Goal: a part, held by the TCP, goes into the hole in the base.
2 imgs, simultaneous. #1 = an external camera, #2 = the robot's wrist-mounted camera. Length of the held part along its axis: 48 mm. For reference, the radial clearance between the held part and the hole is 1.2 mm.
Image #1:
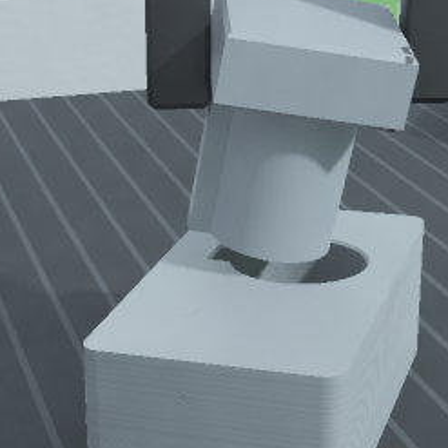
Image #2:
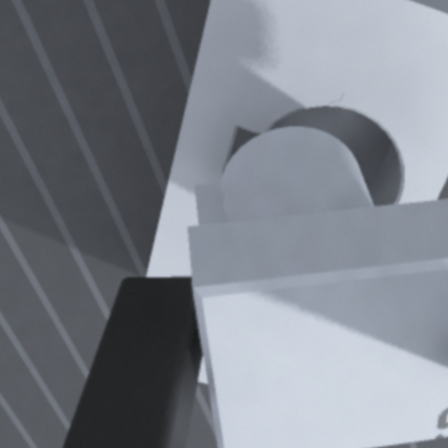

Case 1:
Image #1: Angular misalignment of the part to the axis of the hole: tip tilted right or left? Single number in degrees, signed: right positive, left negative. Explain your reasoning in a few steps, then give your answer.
Tip at (268, 234)
30 mm back along its center line: (296, 102)
If it were straight, that would be at (270, 97)
The difference has a component of 26.3 px right
At about 4.88 px/mm, that's 26.3 / 4.88 = 5.4 mm
Its tail end leans asin(5.4 / 30) = 10° that way, so its tip points left
Final answer: -10
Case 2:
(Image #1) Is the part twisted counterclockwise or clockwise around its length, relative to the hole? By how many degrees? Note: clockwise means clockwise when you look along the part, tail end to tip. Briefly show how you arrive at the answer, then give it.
Across its tip, its midline runs from (197, 224) to (338, 244)
Matched to the hole, that would run from (200, 215) to (337, 253)
So it's rolled about 19° counterclockwise
Final answer: Counterclockwise, 19 degrees
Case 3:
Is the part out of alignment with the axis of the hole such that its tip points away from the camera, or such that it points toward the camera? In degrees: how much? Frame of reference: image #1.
Away, 5 degrees
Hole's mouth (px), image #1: (298, 259)
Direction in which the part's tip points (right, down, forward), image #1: [-0.15, 0.86, 0.48]
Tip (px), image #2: (291, 191)
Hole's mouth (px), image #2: (326, 180)
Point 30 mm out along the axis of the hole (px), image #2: (326, 265)
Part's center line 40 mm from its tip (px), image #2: (329, 338)
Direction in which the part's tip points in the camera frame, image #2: [-0.17, -0.68, 0.71]
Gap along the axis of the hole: 5.5 mm
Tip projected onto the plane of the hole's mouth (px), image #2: (292, 177)
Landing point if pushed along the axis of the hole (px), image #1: (268, 258)
